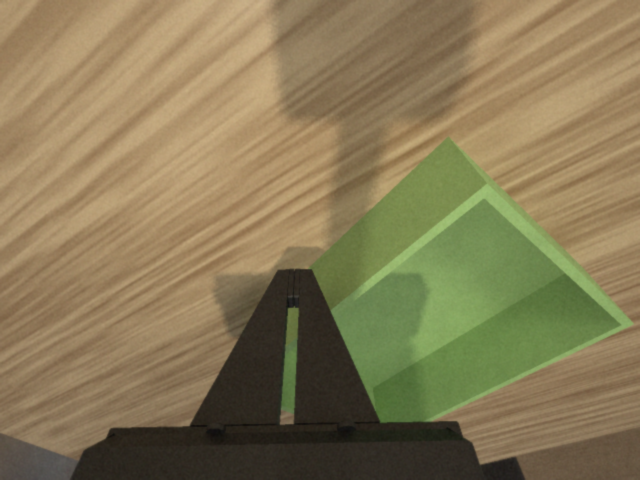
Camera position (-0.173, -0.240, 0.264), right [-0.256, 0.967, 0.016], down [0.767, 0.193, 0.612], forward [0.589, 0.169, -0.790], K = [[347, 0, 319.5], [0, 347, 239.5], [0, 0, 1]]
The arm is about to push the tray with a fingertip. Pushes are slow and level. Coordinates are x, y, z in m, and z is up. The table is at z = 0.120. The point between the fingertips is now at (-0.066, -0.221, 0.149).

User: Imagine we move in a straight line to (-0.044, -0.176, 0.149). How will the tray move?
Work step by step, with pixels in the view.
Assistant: The push goes from (295, 273) to (372, 320).
In the view, it goes mostly right.
The center of mass is at (403, 317). Projected to the push's height, it's at (409, 339).
The push's line passes through the center of mass.
Pushing right, through the center of mass, slides it with almost no turn.
Answer: It slides along with almost no turn.

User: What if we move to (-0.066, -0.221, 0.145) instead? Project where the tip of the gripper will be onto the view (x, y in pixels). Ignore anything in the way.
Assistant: (295, 267)

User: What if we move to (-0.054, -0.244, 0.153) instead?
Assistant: (240, 289)

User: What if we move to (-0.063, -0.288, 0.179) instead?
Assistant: (107, 305)

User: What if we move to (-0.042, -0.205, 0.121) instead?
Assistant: (316, 274)

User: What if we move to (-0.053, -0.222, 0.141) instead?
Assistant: (288, 281)

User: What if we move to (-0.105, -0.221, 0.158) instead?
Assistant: (317, 215)
